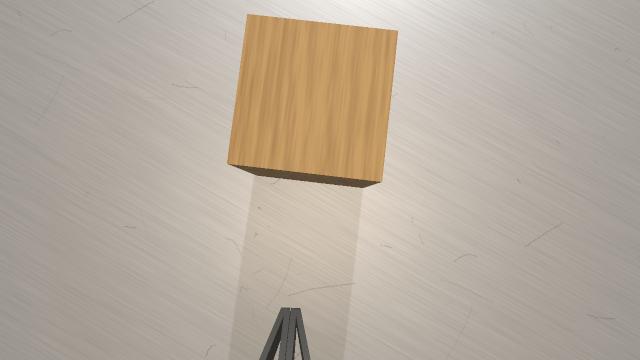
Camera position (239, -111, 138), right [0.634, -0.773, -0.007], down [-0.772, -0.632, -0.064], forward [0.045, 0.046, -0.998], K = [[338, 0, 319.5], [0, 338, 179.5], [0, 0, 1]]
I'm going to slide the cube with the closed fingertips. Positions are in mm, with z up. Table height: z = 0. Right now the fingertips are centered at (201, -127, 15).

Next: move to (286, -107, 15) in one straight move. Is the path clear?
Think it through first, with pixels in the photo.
Path of the gripper's tip: (291, 313) to (395, 97)
Height above the table: 15 mm to 15 mm
After 49 mm, a finger hits the cube at (360, 184).
Answer: No.
